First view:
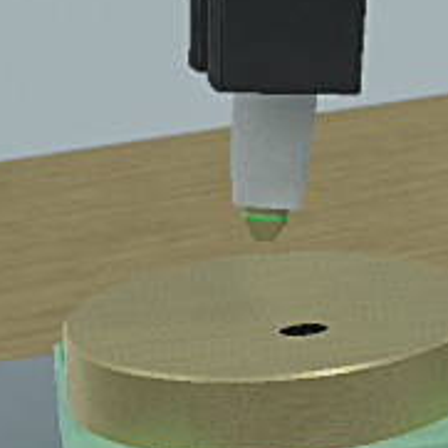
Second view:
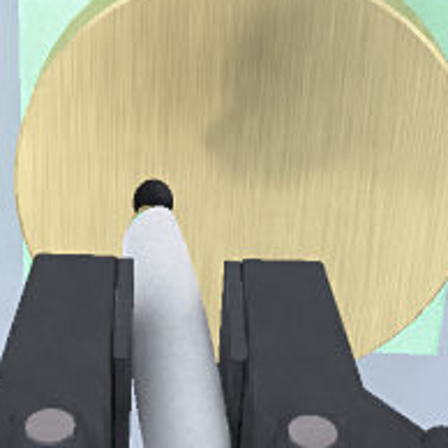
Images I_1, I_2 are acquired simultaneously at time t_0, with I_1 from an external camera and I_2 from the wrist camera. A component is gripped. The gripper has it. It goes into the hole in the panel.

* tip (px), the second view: x=144, y=214
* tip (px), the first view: x=264, y=240
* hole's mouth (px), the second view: x=153, y=202
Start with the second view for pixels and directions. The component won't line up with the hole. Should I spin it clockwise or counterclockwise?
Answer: Spin it 21° counterclockwise.
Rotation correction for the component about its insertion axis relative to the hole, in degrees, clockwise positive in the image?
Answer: -21
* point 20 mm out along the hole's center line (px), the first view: x=297, y=206
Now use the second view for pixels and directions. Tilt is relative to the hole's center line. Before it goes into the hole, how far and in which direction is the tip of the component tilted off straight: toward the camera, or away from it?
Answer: 9° toward the camera
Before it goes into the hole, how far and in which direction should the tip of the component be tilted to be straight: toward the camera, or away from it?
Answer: 9° away from the camera
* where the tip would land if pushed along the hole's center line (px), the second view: x=149, y=168
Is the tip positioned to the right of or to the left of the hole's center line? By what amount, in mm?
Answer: 1.0 mm left
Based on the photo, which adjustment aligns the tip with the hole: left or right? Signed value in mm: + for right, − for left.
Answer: 1.0
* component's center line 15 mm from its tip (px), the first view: x=271, y=144
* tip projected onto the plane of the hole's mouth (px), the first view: x=269, y=335
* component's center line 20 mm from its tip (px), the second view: x=162, y=308
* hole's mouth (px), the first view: x=303, y=329
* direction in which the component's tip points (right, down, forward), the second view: [-0.13, -0.59, 0.80]
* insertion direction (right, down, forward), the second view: [0.02, -0.45, 0.89]
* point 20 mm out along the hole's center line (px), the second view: x=147, y=267
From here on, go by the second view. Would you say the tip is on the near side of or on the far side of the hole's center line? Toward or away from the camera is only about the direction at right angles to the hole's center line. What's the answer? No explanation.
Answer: near side
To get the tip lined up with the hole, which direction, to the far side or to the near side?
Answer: far side
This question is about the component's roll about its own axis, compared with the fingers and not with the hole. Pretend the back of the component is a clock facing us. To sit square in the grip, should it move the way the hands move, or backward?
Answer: It should move backward, 22°.
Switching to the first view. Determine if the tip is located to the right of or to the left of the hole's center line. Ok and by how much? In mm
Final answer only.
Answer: 5.4 mm left
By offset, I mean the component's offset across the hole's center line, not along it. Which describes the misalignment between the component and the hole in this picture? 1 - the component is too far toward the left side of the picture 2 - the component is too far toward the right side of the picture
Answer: 1
